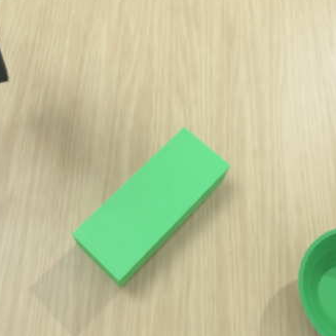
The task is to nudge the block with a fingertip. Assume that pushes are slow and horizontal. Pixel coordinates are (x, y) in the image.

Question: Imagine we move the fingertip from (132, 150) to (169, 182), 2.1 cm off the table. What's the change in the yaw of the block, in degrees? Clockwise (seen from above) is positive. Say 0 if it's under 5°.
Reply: 22
